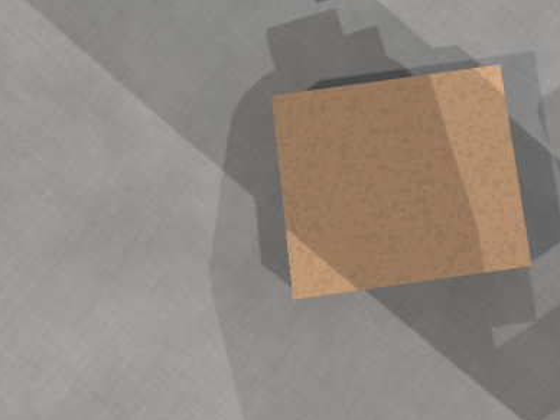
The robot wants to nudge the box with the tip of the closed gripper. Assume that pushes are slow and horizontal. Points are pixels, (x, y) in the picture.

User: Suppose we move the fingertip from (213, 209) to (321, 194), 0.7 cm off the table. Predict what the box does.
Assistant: It slides along with almost no turn.
